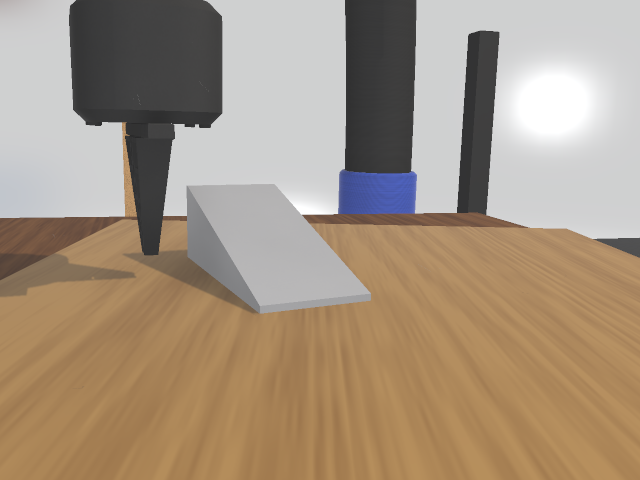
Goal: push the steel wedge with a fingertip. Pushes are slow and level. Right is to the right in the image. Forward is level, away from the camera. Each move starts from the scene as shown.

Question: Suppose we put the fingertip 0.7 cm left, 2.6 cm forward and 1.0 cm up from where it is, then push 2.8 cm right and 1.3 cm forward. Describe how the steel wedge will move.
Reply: It slides, and turns clockwise by about 10° (seen from above).

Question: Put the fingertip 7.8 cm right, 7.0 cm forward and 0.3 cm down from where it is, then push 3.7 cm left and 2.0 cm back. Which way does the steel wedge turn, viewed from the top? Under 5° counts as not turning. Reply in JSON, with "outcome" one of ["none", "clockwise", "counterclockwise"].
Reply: {"outcome": "counterclockwise"}

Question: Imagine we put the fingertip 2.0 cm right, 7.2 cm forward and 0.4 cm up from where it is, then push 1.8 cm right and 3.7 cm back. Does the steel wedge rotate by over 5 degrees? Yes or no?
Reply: No

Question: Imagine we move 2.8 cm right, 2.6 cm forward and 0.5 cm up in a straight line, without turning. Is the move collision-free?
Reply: No.

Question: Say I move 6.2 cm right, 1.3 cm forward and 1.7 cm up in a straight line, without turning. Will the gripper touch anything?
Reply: Yes.

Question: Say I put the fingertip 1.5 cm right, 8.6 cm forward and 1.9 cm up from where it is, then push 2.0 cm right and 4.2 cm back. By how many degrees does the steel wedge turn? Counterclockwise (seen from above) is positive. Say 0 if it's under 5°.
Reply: 0

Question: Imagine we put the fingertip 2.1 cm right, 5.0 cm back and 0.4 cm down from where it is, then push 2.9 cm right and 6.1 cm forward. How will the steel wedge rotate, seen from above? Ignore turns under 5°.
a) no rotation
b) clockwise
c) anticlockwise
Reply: c

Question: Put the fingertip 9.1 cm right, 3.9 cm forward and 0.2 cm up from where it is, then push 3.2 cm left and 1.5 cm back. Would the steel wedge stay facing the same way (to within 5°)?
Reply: Yes

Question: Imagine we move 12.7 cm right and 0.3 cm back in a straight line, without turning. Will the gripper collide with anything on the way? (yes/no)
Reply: yes
